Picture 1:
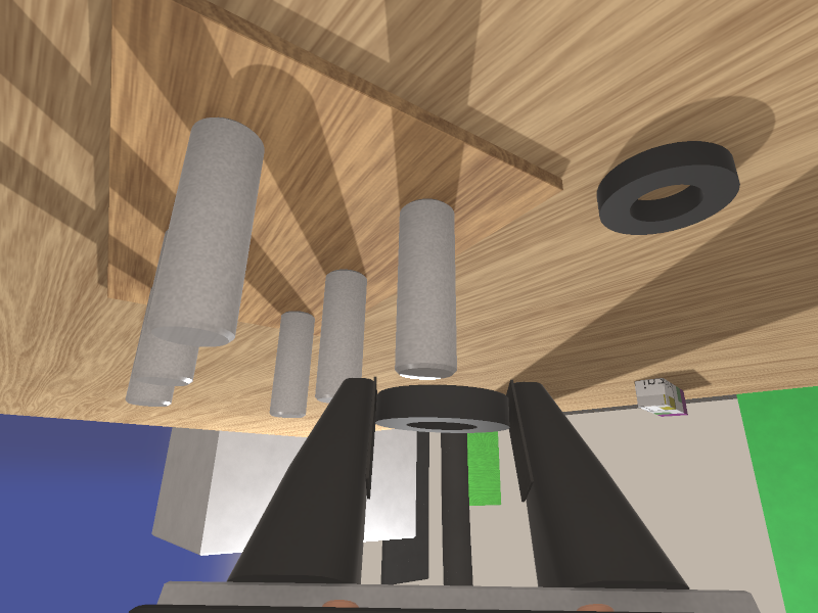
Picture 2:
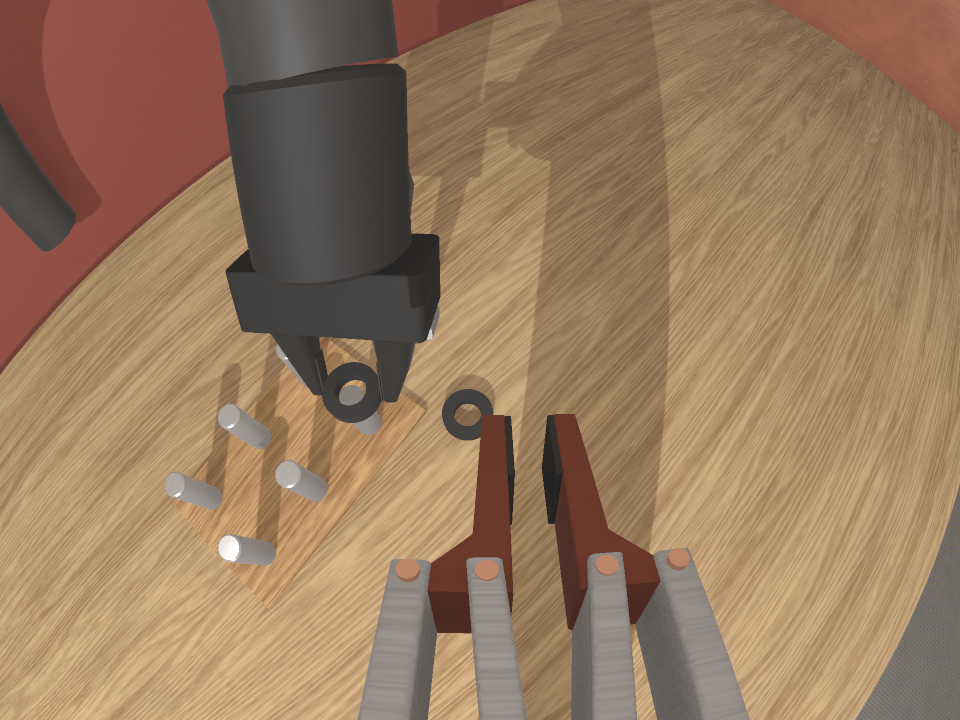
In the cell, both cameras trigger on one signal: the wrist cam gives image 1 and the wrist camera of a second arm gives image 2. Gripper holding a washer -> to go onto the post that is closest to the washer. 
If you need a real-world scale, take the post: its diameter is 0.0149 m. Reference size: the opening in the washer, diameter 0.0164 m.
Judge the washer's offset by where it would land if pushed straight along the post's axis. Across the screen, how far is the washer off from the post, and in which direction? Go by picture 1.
3.9 mm to the right
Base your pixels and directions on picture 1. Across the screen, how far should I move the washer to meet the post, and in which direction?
3.9 mm to the left
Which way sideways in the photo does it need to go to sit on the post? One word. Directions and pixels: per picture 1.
left
